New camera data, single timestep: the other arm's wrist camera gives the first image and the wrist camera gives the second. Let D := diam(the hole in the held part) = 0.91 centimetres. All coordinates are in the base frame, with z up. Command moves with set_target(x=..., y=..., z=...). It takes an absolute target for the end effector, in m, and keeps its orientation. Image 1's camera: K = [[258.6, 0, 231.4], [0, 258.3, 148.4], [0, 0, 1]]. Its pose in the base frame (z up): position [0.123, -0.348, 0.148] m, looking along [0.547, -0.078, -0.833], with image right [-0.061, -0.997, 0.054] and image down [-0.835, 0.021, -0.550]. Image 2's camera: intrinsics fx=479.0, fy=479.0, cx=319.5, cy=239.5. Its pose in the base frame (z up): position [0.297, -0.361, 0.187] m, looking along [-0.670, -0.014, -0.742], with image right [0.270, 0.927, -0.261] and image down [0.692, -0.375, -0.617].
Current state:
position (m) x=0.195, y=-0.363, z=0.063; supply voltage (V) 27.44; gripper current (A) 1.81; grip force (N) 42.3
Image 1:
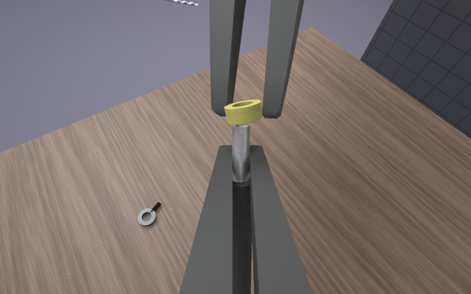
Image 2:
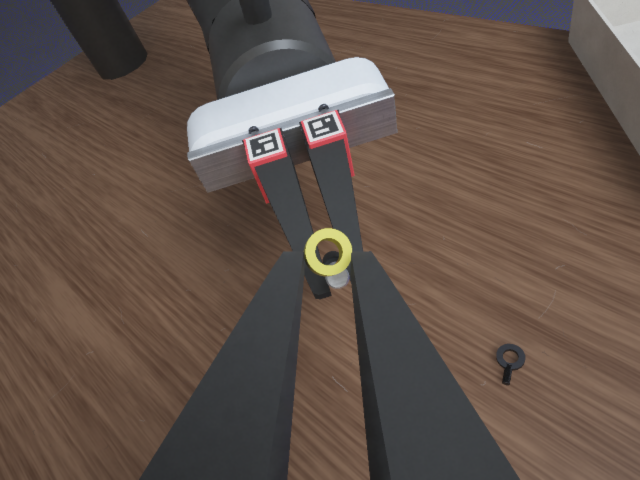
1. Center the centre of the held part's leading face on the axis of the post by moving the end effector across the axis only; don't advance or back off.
set_target(x=0.202, y=-0.362, z=0.057)
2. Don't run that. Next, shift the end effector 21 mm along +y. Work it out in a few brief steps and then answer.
Now at x=0.195, y=-0.363, z=0.063
Move by x=0.000, y=0.021, z=0.000
x: 0.195 + 0.000 = 0.195
y: -0.363 + 0.021 = -0.342
z: 0.063 + 0.000 = 0.063
So: set_target(x=0.195, y=-0.342, z=0.063)
